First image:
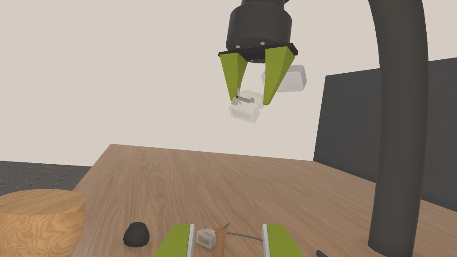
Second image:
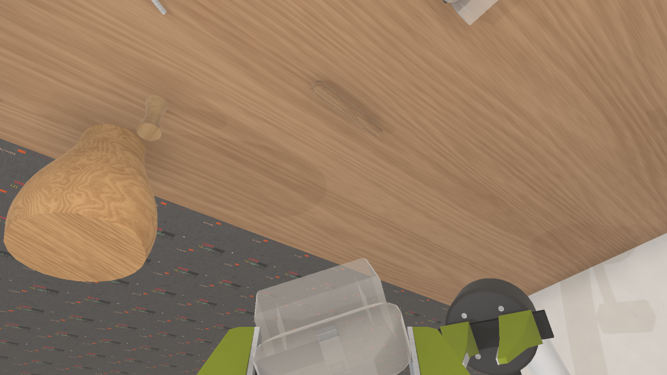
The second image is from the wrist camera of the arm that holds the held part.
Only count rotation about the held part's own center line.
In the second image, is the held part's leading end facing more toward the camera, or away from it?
Away
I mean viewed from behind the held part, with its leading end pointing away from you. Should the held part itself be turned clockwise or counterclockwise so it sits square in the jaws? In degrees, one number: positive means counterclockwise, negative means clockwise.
-15
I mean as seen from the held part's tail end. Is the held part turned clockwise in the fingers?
No
